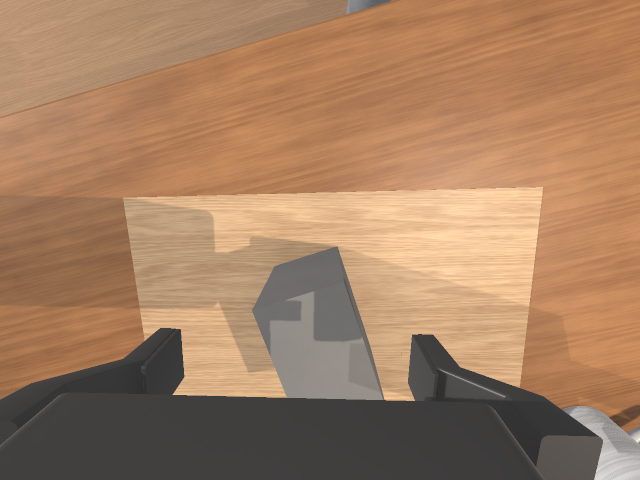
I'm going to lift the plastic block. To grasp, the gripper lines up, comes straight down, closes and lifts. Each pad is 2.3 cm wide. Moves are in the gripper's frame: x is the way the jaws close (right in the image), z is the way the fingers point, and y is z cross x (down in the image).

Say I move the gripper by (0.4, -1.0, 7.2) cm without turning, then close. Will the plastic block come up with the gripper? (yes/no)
yes

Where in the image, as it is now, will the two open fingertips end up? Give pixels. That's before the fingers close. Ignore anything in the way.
(235, 277) and (388, 280)

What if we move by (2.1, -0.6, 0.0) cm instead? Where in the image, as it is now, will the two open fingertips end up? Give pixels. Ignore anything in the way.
(230, 342) and (459, 347)

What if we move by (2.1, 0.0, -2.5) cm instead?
(211, 393) and (486, 400)
